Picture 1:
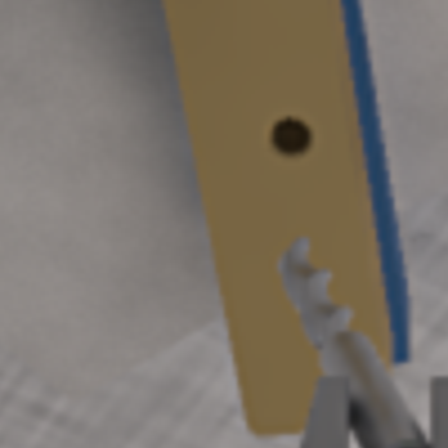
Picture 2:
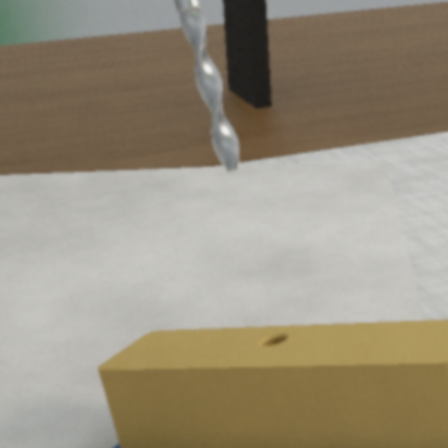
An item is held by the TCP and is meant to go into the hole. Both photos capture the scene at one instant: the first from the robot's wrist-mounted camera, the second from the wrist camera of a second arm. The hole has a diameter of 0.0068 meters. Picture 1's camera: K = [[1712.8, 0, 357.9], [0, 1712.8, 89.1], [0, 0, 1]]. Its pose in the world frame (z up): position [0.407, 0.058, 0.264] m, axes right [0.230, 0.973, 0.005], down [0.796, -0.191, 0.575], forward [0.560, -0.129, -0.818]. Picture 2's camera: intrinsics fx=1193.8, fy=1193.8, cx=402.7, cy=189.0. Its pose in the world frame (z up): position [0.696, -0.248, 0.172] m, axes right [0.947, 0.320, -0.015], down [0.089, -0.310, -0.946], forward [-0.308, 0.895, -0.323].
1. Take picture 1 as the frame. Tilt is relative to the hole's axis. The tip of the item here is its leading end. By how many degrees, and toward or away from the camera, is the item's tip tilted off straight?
14.0 degrees, away from the camera.
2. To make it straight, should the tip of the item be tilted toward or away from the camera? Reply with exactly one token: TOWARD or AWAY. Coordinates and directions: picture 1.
TOWARD
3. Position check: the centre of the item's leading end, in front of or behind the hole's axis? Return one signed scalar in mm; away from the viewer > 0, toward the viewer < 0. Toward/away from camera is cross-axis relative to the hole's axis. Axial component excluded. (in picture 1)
-3.0
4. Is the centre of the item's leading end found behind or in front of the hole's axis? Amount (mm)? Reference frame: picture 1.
in front, 3.0 mm
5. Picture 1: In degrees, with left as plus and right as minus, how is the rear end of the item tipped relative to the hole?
-10.0°
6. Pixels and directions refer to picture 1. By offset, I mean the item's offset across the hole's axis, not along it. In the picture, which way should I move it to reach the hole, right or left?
left
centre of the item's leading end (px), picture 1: [294, 255]
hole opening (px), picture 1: [290, 137]
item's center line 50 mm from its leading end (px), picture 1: [357, 376]
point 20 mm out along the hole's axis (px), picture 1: [282, 191]
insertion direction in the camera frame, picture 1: [0.02, -0.39, 0.92]
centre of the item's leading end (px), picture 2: [232, 170]
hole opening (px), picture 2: [273, 339]
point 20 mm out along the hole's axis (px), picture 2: [255, 268]
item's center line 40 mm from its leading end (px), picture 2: [193, 22]
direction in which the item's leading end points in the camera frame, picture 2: [0.27, 0.96, -0.06]
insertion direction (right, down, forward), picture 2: [0.21, 0.95, 0.23]
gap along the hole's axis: 45.6 mm
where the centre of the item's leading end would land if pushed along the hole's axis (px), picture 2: [274, 334]
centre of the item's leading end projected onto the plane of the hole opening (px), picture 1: [310, 123]
